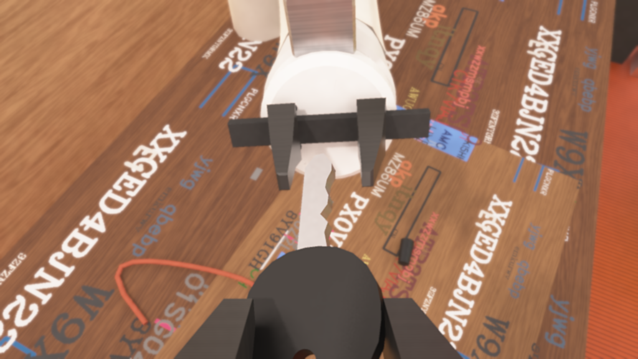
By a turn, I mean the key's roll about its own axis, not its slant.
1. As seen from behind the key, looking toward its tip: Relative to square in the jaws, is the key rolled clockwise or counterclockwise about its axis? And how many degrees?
Counterclockwise, 20 degrees
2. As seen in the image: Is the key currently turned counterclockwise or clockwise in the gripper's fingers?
Counterclockwise
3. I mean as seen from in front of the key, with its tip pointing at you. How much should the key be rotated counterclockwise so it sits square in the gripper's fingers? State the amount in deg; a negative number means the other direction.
20
